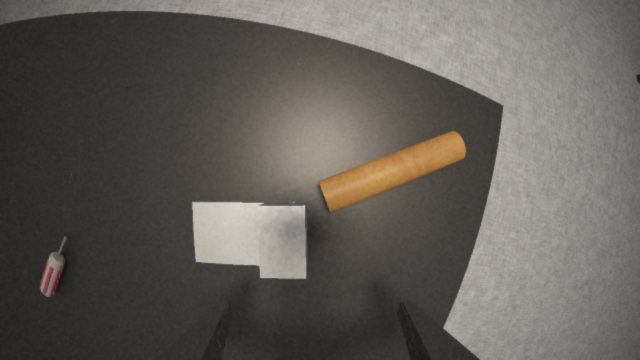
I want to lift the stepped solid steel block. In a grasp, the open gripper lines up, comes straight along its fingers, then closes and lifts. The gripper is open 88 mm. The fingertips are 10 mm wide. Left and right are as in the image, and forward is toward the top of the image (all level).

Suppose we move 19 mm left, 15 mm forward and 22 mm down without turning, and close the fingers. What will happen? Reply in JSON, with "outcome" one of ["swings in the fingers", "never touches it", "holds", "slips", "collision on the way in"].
{"outcome": "never touches it"}
